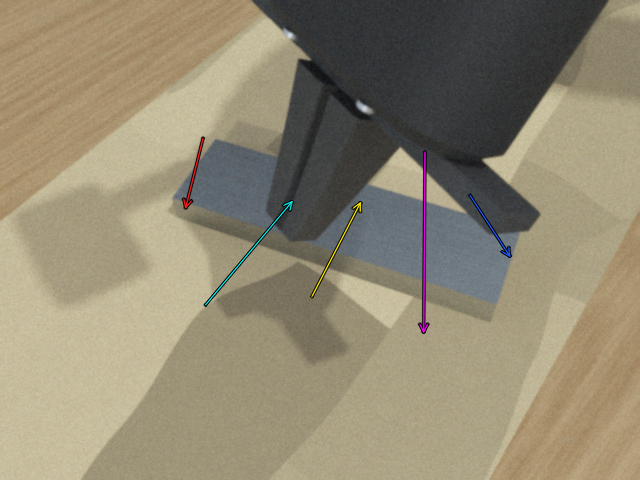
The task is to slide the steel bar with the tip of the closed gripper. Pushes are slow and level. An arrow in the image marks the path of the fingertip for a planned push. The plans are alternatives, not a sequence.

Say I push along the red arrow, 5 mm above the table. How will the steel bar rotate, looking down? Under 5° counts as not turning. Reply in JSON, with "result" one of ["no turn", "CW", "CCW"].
{"result": "CCW"}

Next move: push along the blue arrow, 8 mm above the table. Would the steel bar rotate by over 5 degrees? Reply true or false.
true

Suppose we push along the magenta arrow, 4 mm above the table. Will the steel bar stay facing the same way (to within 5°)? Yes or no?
No

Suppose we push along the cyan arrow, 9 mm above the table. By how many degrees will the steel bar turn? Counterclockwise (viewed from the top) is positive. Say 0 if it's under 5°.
-22
